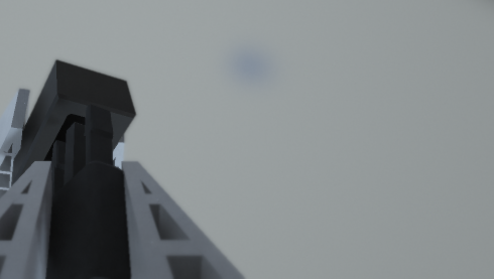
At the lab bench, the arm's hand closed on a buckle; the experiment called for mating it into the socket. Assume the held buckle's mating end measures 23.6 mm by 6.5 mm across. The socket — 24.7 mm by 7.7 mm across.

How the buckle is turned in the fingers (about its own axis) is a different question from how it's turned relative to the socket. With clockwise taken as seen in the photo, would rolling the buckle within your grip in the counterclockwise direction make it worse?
No
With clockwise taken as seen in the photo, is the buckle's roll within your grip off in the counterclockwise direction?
No
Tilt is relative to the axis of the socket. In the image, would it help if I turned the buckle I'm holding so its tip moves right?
No
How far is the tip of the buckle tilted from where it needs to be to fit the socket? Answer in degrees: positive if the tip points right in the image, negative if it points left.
+5.3°
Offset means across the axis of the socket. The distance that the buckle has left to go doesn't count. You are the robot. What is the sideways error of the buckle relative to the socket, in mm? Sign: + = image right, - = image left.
+5 mm
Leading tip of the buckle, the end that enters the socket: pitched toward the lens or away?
Toward the lens
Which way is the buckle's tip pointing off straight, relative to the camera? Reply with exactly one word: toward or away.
toward
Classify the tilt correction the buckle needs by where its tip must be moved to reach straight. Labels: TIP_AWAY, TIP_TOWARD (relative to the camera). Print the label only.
TIP_AWAY
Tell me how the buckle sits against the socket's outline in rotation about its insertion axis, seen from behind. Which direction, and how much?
Clockwise, 5.8 degrees
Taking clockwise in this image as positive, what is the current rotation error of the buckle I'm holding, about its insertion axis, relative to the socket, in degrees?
+5.8°
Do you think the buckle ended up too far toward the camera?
Yes
